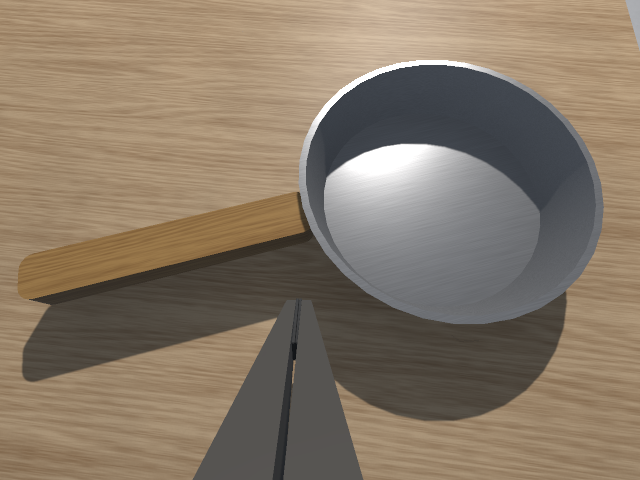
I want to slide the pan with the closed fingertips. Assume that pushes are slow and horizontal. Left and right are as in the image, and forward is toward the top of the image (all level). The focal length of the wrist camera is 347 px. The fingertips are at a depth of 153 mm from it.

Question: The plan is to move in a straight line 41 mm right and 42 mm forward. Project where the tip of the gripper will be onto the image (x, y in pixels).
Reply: (385, 219)

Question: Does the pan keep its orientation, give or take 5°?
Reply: Yes.
